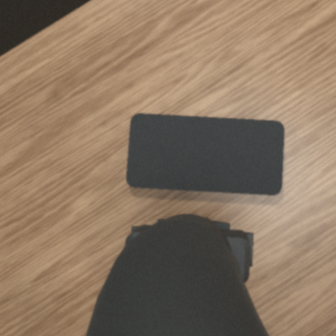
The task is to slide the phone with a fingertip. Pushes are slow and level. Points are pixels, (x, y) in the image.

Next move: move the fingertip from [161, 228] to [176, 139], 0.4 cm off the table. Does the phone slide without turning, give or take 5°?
No.
